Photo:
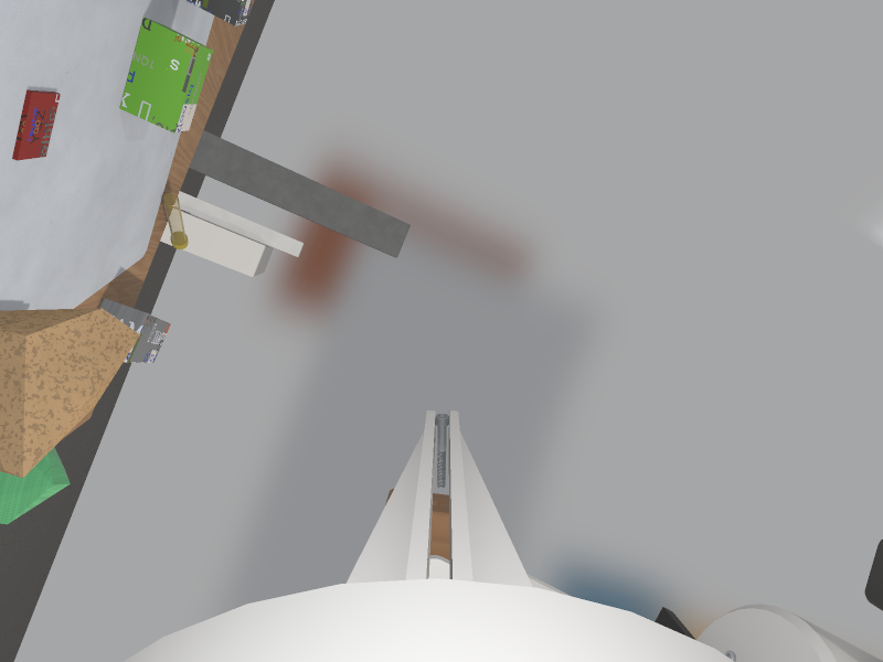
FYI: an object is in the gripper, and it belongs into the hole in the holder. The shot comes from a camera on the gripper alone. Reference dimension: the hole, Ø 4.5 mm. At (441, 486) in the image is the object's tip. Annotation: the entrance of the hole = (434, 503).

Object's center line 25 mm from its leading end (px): (442, 416)
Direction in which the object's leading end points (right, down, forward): [-0.02, 0.98, 0.22]
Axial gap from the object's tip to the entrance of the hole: 7 mm
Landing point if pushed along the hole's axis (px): (438, 506)
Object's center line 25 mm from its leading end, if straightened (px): (450, 412)
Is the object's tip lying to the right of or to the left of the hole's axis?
Right
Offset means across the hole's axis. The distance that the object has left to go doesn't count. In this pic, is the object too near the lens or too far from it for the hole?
Too near
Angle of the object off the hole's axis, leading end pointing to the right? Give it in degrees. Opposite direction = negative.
6
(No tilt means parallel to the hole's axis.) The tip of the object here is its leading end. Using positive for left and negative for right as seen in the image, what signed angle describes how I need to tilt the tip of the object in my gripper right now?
6°
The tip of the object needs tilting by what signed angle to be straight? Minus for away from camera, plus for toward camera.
+13°
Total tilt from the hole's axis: 14 degrees
